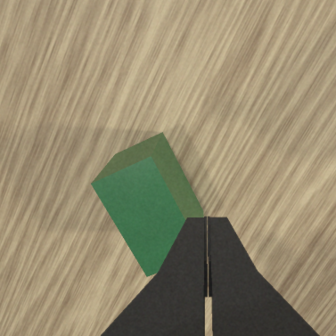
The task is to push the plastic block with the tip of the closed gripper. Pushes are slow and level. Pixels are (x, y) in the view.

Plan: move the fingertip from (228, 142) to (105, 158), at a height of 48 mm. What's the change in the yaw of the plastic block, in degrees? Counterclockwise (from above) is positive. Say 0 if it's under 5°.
39
